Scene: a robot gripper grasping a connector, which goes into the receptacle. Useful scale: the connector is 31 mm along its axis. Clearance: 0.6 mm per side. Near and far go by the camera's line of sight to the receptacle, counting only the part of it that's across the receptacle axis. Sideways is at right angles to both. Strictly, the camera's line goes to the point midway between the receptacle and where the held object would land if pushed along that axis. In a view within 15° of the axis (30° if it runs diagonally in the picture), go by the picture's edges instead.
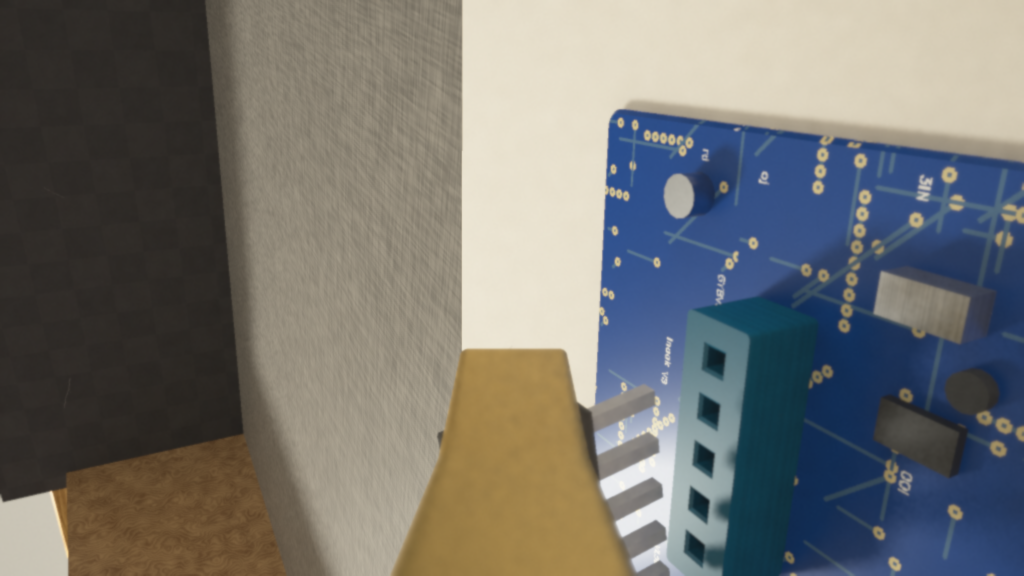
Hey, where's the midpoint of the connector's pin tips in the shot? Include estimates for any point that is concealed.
(657, 486)

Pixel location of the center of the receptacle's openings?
(703, 459)

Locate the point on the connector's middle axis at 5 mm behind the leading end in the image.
(630, 500)

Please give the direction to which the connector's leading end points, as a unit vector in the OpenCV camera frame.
[0.87, -0.29, 0.39]

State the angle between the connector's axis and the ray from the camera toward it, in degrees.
62

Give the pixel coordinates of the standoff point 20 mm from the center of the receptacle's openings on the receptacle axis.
(592, 495)

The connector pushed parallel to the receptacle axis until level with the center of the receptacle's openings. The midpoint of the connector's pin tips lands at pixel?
(691, 475)

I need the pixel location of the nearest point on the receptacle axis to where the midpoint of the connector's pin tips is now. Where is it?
(668, 470)

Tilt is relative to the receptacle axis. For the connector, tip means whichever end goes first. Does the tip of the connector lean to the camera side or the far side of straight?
It leans to the camera side, by 6°.

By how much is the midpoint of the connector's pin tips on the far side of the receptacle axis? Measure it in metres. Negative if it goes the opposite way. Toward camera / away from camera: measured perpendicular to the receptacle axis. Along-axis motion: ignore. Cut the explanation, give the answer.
0.0042

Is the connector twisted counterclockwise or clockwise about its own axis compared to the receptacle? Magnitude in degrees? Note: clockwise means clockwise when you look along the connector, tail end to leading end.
1 degree counterclockwise

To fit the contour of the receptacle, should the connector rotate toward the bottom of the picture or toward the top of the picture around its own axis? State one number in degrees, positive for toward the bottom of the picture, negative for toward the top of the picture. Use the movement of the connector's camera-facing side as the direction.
1
